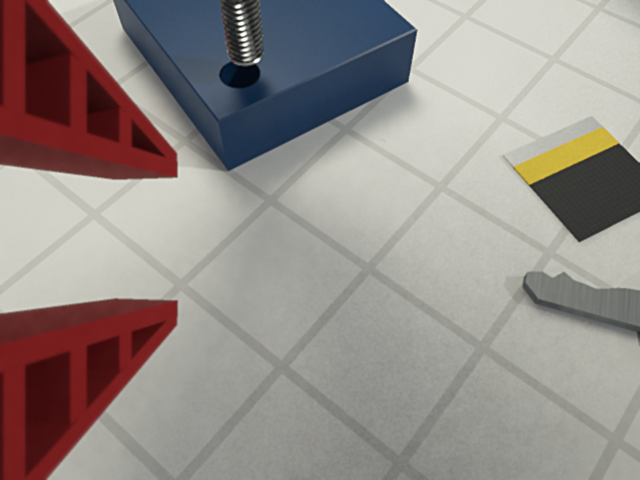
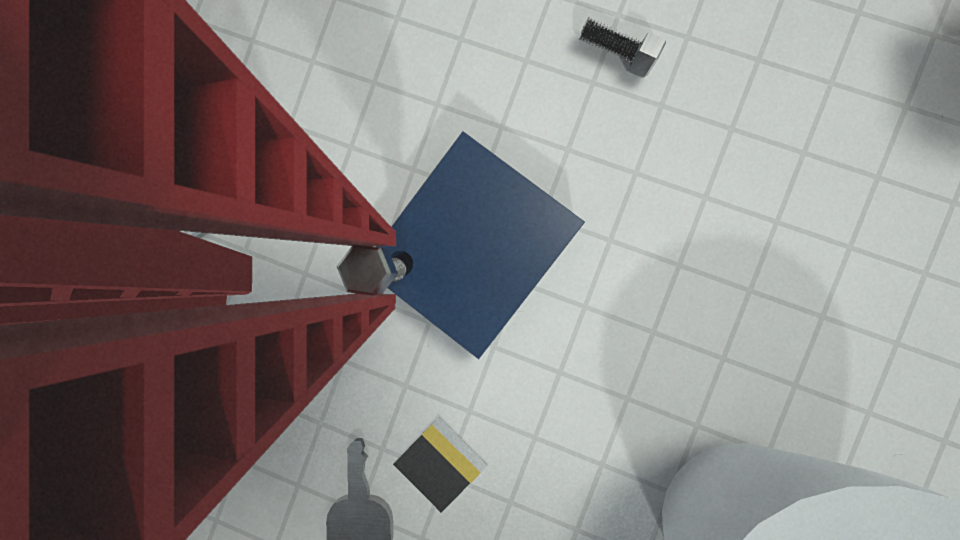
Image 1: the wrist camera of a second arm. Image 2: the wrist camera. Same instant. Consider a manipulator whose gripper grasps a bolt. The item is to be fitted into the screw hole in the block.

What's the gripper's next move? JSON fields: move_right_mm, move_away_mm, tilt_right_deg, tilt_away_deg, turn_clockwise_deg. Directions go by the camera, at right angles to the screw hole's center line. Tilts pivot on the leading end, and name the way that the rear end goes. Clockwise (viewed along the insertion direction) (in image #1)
{"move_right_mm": -1.8, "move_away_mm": 1.1, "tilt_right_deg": -1, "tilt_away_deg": -2, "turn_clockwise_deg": 0}
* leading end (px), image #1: (245, 54)
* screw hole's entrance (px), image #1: (239, 73)
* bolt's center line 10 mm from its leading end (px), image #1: (241, 13)
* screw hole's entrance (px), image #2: (400, 263)
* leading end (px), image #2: (394, 269)
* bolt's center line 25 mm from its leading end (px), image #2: (368, 269)
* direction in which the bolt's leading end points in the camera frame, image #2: [0.03, 0.00, 1.00]
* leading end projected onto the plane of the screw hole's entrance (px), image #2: (400, 269)
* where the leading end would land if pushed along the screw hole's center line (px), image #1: (248, 76)
